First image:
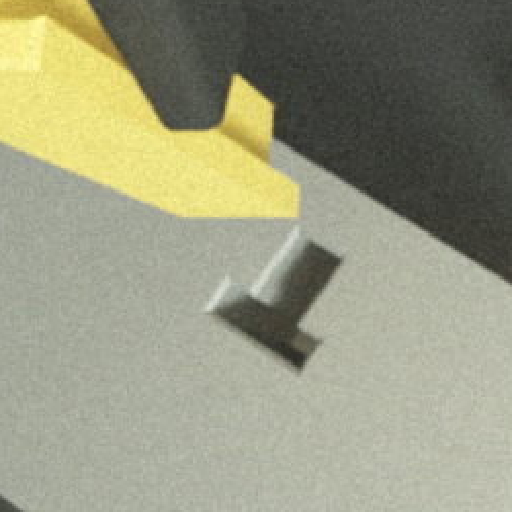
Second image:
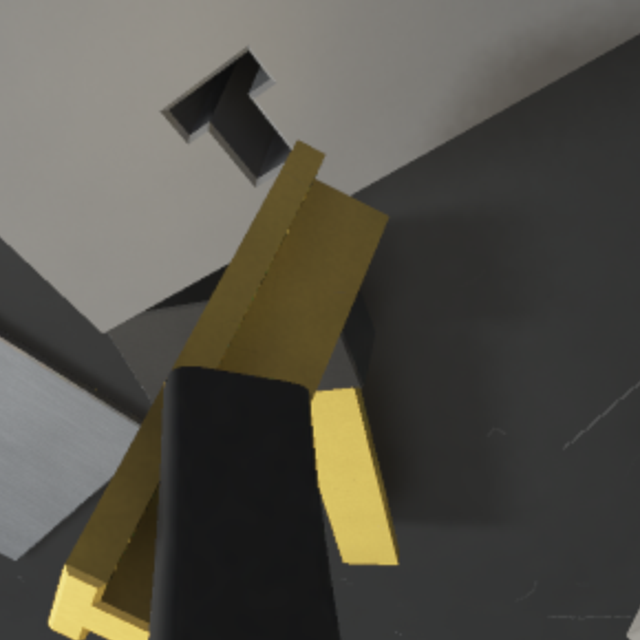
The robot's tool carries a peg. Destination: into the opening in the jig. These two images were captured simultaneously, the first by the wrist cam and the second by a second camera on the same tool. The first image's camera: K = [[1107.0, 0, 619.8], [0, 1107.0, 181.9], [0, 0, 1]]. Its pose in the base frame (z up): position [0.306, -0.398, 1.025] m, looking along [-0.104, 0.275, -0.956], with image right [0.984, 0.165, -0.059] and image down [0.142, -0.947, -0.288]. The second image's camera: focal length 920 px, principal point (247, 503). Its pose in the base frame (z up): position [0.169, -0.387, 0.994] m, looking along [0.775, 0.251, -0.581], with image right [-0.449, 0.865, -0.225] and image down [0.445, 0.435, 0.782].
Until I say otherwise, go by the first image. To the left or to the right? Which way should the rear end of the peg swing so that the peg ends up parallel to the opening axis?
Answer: left
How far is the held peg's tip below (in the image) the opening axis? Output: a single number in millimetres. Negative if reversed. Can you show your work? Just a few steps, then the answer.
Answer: Tip at (245, 161), opening at (286, 291)
Gap along the axis ≈ 12.1 mm
Pushed straight in, it lands at (277, 187)
Its miss has a component of 104.3 px toward the top of the picture
Scale that way ≈ 6.94 px/mm
Offset = 104.3 / 6.94 = 15.0 mm
Answer: -15.0
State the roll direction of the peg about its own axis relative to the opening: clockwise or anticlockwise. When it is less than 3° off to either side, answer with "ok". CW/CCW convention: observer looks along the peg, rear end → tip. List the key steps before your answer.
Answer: Across its tip, its midline runs from (241, 213) to (248, 111)
Matched to the opening, that would run from (214, 205) to (275, 118)
So it's rolled about 32° anticlockwise
Answer: anticlockwise
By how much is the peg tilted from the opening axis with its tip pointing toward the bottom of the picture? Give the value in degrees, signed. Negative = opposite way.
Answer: -6
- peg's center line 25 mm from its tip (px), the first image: (171, 114)
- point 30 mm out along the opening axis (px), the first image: (193, 239)
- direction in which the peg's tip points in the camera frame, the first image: [-0.01, 0.19, 0.98]
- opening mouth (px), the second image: (241, 128)
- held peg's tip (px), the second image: (330, 206)
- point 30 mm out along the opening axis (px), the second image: (185, 261)
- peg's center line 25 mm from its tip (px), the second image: (270, 332)
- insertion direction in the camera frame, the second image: [0.23, -0.78, 0.58]
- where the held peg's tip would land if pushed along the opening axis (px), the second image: (345, 155)
